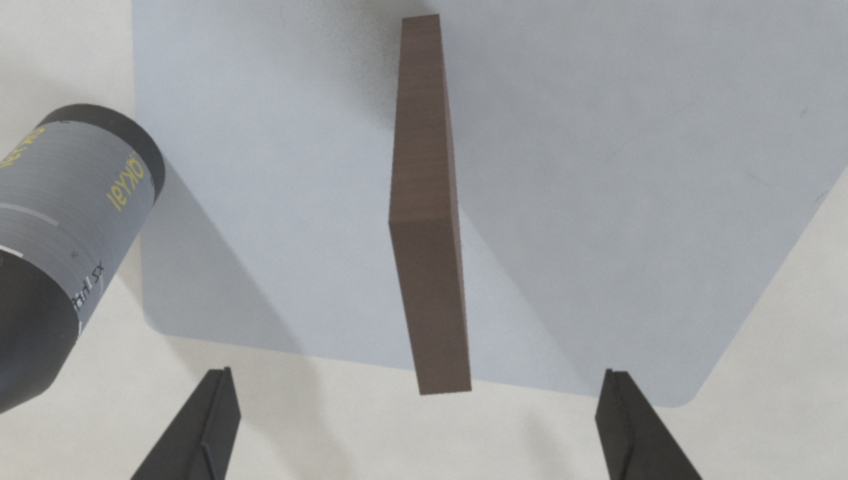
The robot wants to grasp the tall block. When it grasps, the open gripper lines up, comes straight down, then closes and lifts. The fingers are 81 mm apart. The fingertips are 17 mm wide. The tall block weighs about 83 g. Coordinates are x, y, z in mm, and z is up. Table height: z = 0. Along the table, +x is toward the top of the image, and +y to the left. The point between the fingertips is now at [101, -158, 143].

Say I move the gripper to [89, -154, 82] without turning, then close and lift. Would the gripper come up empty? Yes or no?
No

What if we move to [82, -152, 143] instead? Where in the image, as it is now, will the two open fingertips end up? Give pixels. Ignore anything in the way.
[225, 444] and [564, 446]

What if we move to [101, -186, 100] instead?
[375, 270] and [672, 271]

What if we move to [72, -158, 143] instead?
[255, 470] and [582, 471]

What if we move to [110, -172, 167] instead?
[277, 457] and [710, 459]

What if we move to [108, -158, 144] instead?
[229, 372] and [606, 374]

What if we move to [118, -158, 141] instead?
[224, 331] and [610, 333]

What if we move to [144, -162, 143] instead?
[221, 233] and [656, 236]
